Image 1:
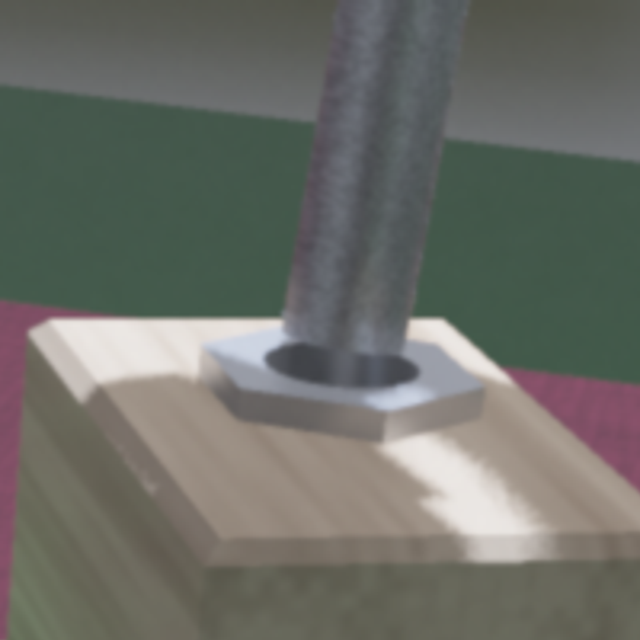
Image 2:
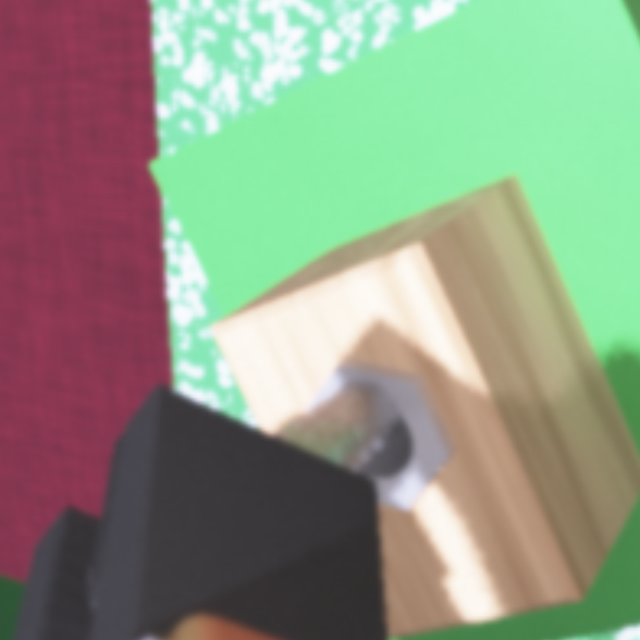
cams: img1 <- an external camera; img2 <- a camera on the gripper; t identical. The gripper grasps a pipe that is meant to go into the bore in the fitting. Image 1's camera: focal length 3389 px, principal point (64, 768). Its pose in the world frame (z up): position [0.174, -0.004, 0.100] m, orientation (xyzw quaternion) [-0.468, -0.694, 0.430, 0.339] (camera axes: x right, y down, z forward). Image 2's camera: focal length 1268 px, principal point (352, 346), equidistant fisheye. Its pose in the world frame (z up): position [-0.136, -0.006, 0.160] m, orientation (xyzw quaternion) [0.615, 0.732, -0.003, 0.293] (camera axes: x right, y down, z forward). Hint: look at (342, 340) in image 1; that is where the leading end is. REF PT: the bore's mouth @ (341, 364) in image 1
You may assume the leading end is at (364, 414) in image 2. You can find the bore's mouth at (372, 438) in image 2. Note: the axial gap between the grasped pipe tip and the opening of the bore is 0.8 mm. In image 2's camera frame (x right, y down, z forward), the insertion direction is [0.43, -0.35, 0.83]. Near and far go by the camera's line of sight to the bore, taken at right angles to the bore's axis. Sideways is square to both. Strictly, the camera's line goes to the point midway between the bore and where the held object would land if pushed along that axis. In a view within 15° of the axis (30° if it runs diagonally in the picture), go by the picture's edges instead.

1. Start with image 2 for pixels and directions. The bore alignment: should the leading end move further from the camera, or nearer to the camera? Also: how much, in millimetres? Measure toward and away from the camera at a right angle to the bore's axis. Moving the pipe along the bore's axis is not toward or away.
2.4 mm further
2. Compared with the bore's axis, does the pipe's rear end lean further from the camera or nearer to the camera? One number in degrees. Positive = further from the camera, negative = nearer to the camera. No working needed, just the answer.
-7.4
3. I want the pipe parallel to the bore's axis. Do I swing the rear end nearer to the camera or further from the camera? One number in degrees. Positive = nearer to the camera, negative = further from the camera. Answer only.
-7.4
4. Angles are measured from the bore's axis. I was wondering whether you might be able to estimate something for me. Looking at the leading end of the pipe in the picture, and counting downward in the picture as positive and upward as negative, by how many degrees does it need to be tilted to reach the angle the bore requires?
-2.2°
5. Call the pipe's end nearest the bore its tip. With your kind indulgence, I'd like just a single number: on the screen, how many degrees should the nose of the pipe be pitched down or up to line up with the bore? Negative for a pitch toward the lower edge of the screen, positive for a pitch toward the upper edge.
+2.2°
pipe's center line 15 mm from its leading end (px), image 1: (379, 135)
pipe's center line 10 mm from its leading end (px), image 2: (333, 439)
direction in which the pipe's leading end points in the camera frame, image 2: [0.38, -0.25, 0.89]
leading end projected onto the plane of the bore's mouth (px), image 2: (367, 412)
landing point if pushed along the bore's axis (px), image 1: (341, 350)
